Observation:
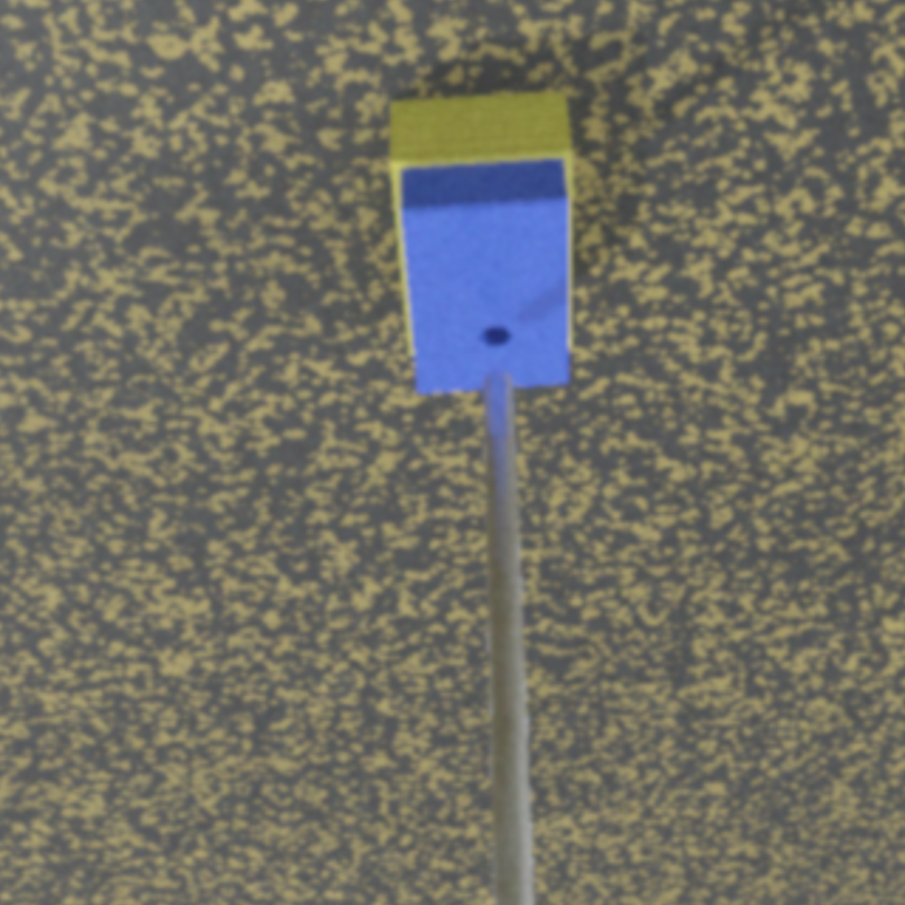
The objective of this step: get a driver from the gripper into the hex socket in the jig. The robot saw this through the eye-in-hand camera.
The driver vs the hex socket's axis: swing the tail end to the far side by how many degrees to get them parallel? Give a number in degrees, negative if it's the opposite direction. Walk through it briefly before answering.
Tip at [497, 377]
50 mm back along its center line: [510, 780]
If it were straight, that would be at [527, 792]
The difference has a component of 12.7 px to the near side
At about 4.46 px/mm, that's 12.7 / 4.46 = 2.8 mm
Its tail end leans asin(2.8 / 50) = 3° that way, so its tip points to the far side
Answer: 3

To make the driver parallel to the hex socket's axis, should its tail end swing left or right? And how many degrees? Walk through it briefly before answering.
Tip at [497, 377]
50 mm back along its center line: [510, 780]
If it were straight, that would be at [527, 792]
The difference has a component of 16.1 px left
At about 10.03 px/mm, that's 16.1 / 10.03 = 1.6 mm
Its tail end leans asin(1.6 / 50) = 2° that way, so its tip points right
Answer: 2 degrees right

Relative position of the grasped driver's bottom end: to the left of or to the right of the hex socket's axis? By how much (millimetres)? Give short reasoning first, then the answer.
Tip at [497, 377], hex socket at [495, 336]
Gap along the axis ≈ 6.2 mm
Pushed straight in, it lands at [494, 336]
Its miss has a component of 0.8 px left
Scale that way ≈ 7.97 px/mm
Offset = 0.8 / 7.97 = 0.1 mm
Answer: 0.1 mm left

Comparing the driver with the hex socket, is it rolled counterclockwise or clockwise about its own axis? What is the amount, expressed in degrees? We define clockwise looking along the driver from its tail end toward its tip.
Unclear from this view: probably between 11 degrees clockwise and 25 degrees counterclockwise. I'd look again from closer, or from another side.
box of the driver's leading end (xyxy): [483, 368, 512, 386]
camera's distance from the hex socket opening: 21.8 cm
